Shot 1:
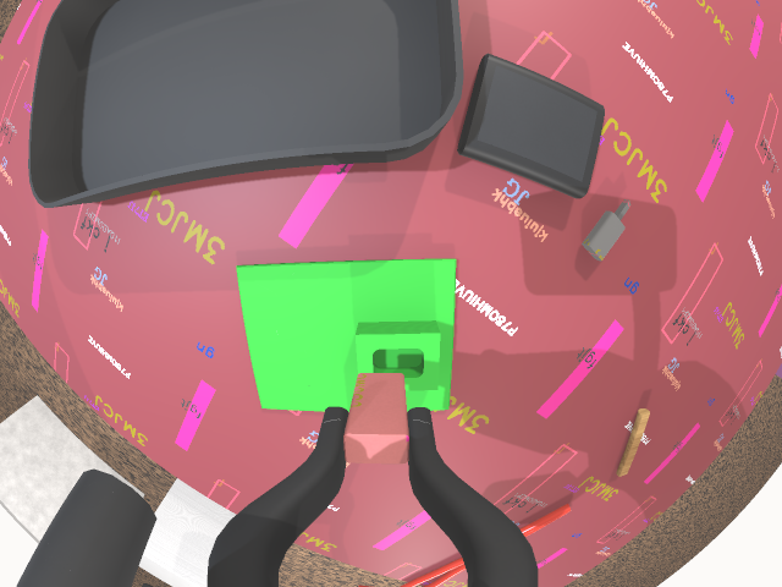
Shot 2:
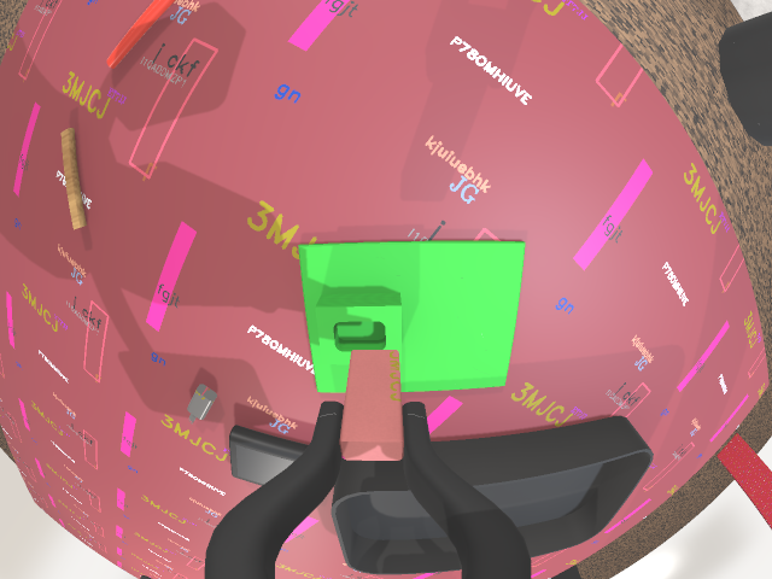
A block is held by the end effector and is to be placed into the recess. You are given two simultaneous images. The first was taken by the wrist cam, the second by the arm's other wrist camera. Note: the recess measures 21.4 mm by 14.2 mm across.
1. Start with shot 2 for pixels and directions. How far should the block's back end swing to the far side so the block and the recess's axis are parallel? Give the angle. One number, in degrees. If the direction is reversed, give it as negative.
-6
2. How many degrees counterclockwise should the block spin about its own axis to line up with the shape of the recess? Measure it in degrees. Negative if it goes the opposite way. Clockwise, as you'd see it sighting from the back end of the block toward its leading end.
1
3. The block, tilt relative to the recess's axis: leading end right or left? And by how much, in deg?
1° left
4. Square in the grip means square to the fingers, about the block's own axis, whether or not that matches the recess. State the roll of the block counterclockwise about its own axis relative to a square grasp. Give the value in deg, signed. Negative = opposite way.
0
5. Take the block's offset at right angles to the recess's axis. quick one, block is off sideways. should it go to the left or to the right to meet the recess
to the left
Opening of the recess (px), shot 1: (398,363)
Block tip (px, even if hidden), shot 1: (381,384)
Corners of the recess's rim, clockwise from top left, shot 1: (372,349), (424,348), (423,377), (373,378)
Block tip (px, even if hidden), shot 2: (375,359)
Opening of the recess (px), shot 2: (359,336)
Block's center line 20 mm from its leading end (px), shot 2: (373,398)
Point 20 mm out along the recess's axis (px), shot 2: (356,363)
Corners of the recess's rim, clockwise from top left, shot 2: (332,321), (385,321), (386,351), (335,351)
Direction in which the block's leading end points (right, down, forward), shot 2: [0.00, -0.45, 0.89]
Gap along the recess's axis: 17.1 mm
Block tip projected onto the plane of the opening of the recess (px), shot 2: (376,337)
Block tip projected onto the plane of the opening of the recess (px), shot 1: (382,363)
